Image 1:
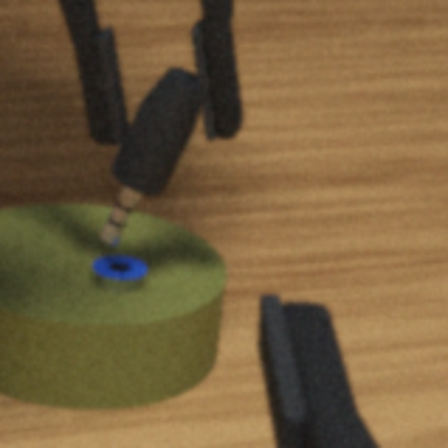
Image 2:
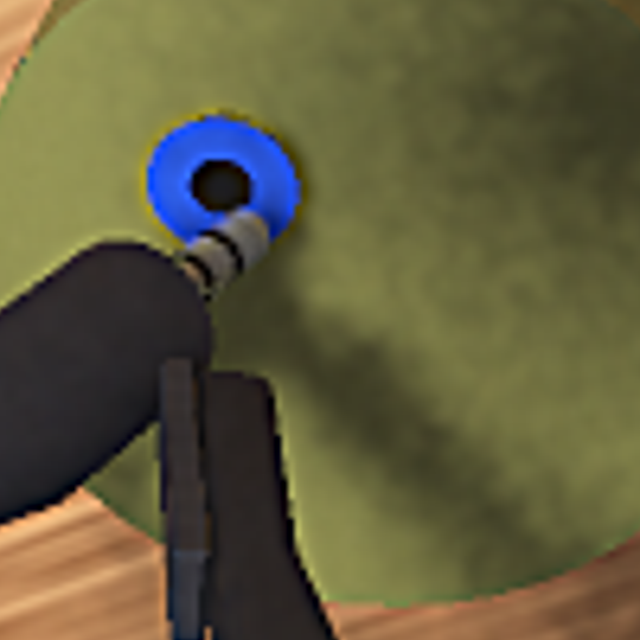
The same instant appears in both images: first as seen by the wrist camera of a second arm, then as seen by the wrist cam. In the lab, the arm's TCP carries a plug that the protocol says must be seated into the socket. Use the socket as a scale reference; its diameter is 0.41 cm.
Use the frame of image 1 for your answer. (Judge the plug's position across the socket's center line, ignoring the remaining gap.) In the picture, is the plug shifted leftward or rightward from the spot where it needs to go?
It's shifted leftward.
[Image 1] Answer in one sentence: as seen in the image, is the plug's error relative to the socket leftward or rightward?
Its error is leftward.
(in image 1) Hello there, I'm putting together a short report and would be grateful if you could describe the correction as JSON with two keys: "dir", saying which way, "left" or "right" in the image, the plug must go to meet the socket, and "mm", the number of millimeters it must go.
{"dir": "right", "mm": 2.5}
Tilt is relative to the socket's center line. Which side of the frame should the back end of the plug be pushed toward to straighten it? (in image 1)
Left
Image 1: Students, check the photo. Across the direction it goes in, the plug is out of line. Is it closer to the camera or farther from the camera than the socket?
Farther
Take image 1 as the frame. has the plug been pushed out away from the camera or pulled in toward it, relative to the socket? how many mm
pushed out away from the camera, 0.7 mm
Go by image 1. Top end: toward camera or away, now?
toward
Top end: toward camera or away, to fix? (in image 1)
away
